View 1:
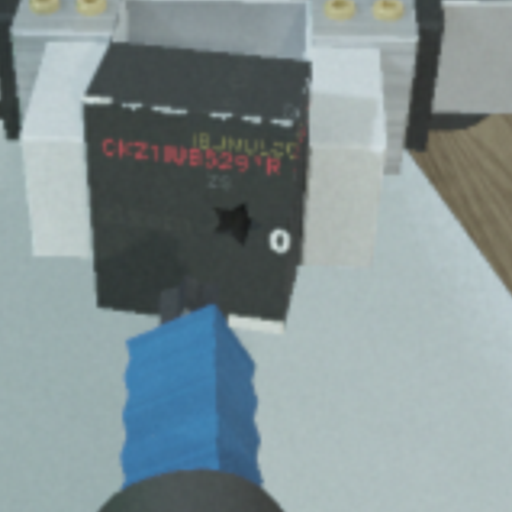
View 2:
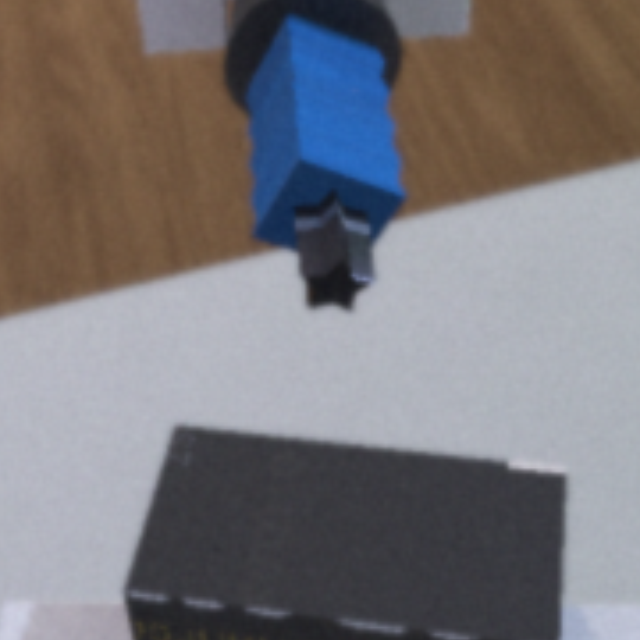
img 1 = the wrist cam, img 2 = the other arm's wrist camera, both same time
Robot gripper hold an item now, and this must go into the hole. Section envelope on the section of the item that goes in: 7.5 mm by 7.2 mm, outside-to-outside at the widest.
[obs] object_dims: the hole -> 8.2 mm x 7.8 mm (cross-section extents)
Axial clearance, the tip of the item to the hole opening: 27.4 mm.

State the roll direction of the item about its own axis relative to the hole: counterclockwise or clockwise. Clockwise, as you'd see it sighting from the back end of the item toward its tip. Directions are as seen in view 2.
counterclockwise
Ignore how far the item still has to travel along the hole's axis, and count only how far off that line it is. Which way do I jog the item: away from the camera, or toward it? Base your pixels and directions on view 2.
away
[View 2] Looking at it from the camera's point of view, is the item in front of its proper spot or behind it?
front
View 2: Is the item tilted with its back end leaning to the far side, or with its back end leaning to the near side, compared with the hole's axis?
far side
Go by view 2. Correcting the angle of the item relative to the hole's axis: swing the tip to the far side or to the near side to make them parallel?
far side
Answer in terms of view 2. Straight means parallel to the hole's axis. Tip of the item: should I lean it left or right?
Left.
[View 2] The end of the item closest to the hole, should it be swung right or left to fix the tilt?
It should be swung left.
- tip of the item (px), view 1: [191, 294]
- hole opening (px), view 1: [235, 223]
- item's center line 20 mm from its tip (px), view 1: [191, 407]
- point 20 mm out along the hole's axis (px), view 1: [208, 311]
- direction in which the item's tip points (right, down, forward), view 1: [0.02, -0.69, 0.72]
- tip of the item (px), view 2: [335, 288]
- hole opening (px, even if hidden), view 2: [282, 574]
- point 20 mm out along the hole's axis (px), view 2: [317, 407]
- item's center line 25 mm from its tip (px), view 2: [320, 135]
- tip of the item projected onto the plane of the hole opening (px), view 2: [287, 510]
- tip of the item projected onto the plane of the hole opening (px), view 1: [231, 171]
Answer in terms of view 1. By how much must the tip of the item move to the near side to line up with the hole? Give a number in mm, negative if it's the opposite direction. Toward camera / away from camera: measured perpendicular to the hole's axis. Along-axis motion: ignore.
-8.7
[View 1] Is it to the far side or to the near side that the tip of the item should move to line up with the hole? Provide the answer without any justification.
far side
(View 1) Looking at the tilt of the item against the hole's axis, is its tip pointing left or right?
left
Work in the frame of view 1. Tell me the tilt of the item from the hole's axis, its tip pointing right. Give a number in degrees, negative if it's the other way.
-12
